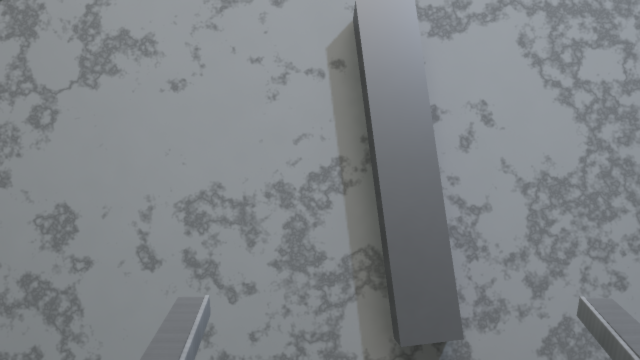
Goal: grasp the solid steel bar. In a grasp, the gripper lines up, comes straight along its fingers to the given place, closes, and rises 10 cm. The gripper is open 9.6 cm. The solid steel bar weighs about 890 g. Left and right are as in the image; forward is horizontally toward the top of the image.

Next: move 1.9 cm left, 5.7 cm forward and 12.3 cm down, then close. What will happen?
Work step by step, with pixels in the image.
Open fingertips: (223, 163) and (417, 164)
Their height above the table: 0.9 cm
Way in: a finger hits the solid steel bar at (425, 179).
Answer: A finger hits the solid steel bar on the way in.
